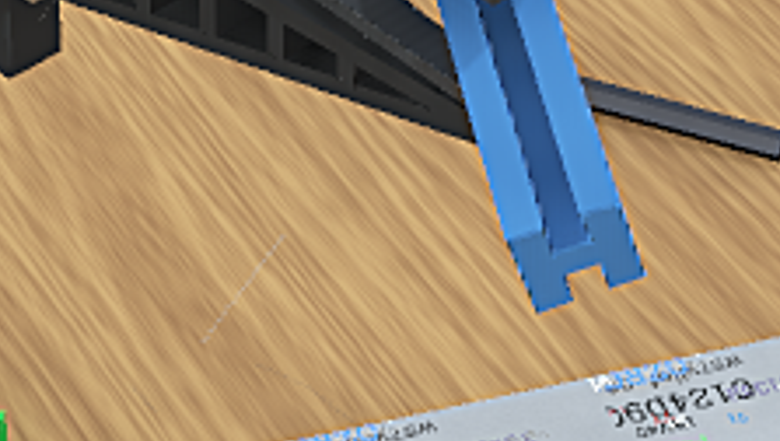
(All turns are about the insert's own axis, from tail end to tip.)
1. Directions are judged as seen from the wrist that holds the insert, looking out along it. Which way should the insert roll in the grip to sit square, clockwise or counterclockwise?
counterclockwise

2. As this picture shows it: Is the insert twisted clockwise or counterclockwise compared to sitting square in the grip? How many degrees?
20° counterclockwise
